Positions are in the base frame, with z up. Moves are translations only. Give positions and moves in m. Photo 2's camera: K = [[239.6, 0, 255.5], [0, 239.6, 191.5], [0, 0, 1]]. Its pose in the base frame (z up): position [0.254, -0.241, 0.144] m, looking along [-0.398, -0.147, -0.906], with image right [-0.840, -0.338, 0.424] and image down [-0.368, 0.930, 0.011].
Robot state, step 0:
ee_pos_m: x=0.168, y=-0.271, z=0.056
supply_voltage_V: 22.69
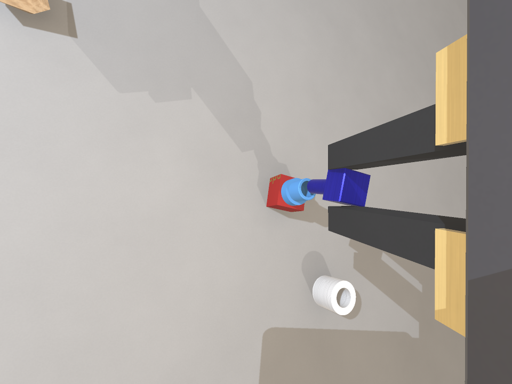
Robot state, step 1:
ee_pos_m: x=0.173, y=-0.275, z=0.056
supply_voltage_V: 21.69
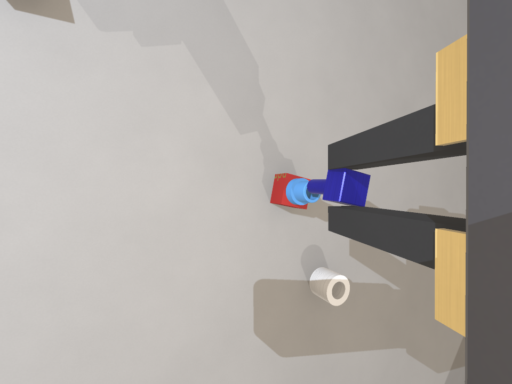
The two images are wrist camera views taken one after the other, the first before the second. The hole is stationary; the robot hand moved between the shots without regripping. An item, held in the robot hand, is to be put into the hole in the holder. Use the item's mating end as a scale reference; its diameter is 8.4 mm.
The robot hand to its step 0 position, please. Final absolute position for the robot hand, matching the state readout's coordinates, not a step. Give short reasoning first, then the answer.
Now at x=0.173, y=-0.275, z=0.056
Move by x=-0.005, y=0.004, z=0.000
x: 0.173 - 0.005 = 0.168
y: -0.275 + 0.004 = -0.271
z: 0.056 + 0.000 = 0.056
Answer: x=0.168, y=-0.271, z=0.056
